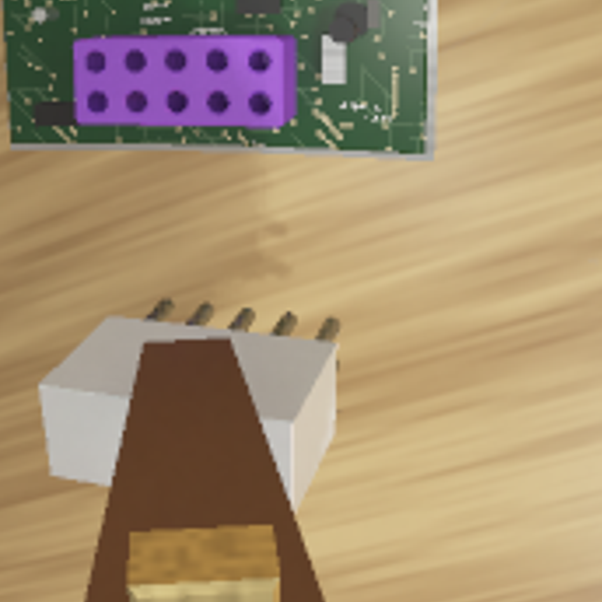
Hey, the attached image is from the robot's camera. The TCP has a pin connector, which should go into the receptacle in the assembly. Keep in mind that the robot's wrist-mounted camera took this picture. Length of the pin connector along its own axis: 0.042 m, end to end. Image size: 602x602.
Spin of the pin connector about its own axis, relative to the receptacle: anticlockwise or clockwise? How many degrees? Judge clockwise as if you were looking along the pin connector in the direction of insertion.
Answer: 0 deg
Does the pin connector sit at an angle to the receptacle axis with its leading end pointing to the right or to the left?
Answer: right
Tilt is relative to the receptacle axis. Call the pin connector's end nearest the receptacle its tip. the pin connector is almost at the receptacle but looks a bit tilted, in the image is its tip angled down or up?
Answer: its tip is angled up.
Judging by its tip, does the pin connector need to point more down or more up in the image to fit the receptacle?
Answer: down
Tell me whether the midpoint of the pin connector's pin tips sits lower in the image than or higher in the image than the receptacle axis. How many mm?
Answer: 45 mm lower
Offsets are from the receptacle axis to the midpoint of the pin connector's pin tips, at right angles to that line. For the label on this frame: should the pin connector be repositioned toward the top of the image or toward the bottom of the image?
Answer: Top
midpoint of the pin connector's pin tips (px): [248, 334]
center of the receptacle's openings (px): [175, 81]
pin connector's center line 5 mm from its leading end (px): [239, 346]
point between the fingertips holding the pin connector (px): [190, 411]
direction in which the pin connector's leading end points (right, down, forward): [0.41, -0.49, 0.77]
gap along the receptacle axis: 12 mm
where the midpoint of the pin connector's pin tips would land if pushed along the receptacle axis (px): [260, 315]
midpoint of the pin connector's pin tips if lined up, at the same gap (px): [157, 87]
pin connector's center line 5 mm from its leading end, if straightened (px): [242, 343]
